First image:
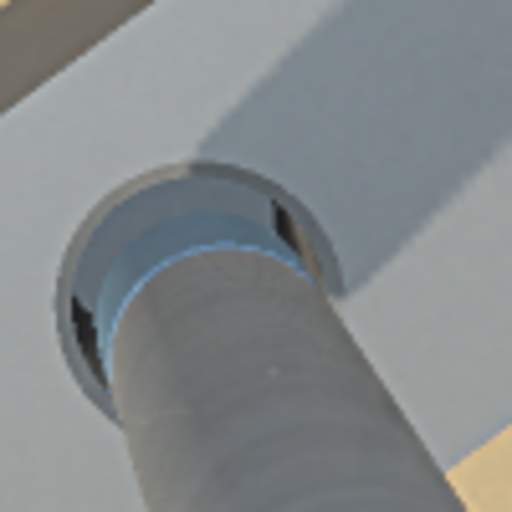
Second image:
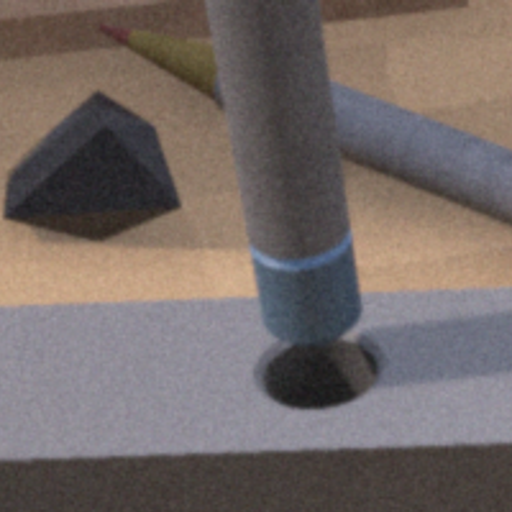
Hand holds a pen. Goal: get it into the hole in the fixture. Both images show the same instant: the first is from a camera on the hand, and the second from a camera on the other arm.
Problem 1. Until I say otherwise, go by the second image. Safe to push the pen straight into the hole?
Yes. It's lined up and straight, so guide it straight in.
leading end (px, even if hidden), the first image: (206, 319)
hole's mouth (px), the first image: (200, 306)
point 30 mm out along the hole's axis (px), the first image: (275, 467)
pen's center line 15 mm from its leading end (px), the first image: (242, 395)
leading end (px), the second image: (313, 322)
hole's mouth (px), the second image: (319, 367)
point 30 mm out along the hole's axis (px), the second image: (272, 76)
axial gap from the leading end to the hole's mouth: 5 mm
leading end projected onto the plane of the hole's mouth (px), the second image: (320, 365)
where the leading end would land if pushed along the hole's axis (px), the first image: (196, 298)
